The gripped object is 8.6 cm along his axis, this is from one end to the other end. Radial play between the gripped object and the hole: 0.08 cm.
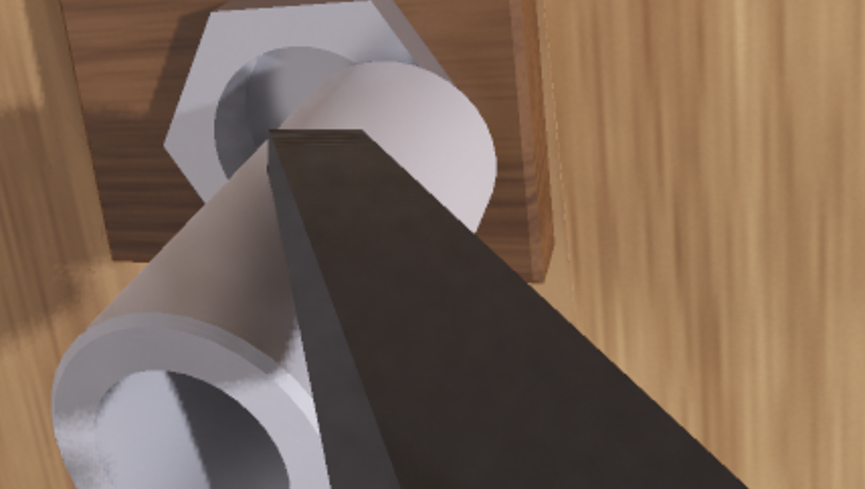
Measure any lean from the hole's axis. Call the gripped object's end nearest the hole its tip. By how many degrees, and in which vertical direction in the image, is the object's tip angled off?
2° up
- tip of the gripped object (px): (391, 158)
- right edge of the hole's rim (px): (408, 162)
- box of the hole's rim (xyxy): [214, 46, 408, 237]
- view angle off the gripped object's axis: 28°

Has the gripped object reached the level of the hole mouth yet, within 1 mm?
yes
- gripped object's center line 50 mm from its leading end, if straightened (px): (298, 288)
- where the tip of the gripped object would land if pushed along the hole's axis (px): (392, 156)
